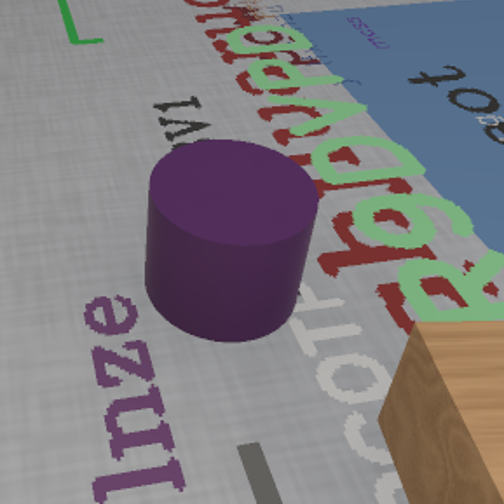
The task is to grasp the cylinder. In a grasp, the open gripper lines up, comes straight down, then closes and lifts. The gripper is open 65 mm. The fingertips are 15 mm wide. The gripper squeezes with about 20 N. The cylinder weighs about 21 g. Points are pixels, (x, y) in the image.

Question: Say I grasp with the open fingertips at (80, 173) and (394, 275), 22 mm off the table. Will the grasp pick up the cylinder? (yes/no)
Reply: yes
